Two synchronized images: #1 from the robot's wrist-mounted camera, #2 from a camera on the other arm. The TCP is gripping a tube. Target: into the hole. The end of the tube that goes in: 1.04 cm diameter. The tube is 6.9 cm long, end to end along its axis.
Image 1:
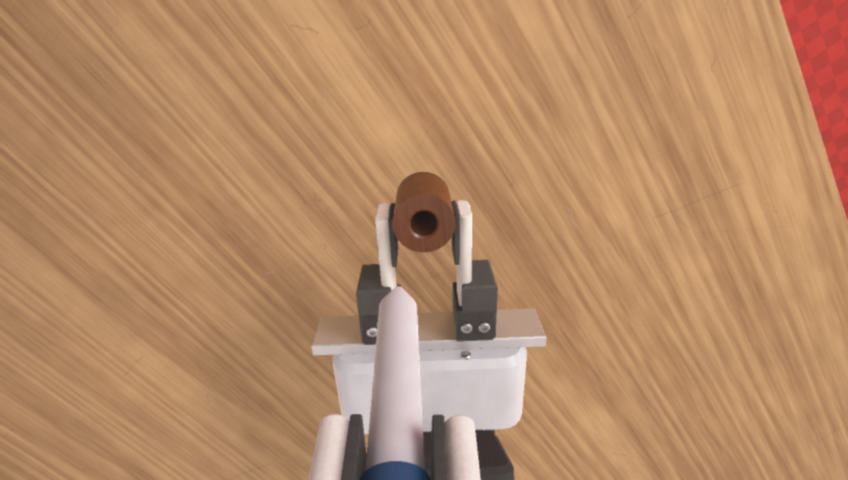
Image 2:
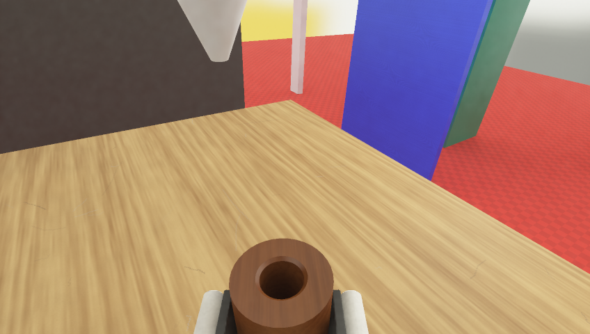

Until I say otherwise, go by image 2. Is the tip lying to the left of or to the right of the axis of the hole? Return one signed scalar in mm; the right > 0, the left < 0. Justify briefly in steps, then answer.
Tip at (219, 59), hole at (281, 276)
Gap along the axis ≈ 50.9 mm
Pushed straight in, it lands at (248, 276)
Its miss has a component of 33.3 px to the left
Scale that way ≈ 4.16 px/mm
Offset = 33.3 / 4.16 = 8.0 mm
=> -8.0

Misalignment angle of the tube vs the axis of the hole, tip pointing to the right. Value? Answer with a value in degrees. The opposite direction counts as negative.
-1

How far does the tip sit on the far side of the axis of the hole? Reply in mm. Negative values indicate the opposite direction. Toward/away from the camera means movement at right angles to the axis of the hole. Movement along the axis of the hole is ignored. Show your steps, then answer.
Image 2: tip at (219, 59), hole at (281, 276)
Image 1: tip at (398, 290), hole at (423, 224)
Let g be the gap along the axis, d the offset away from image 2's camera, and s the offset to the right in image 2
s ≈ -8.0 mm
In image 2 it looks 31.4 mm out along the axis: 0.61 g + 0.79 d + 0.07 s = 31.4
In image 1 it looks 19.1 mm out along the axis: 0.38 g - 0.91 d - 0.15 s = 19.1
Solving: g = 50.5 mm, d = 1.4 mm
=> 1.4
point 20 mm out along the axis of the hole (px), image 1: (424, 245)
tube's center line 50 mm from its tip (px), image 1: (395, 431)
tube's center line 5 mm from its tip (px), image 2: (215, 23)
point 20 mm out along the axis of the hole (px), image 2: (279, 214)
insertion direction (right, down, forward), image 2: [0.00, 0.84, 0.55]
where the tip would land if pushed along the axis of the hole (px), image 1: (403, 224)
